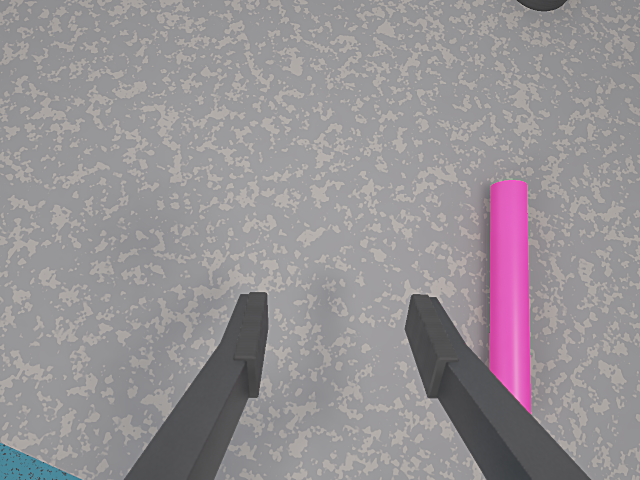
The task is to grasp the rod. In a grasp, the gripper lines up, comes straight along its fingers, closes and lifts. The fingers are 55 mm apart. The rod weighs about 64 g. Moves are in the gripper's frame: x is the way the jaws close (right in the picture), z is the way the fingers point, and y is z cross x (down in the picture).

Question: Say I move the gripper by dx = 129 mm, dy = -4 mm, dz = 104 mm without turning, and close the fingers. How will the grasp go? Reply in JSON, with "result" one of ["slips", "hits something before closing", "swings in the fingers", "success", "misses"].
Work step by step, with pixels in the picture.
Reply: Open fingertips: (482, 205) and (563, 207)
Their height above the table: 32 mm
Way in: clear.
Between the pads: nothing. They close 5 mm short of it.
Answer: {"result": "misses"}
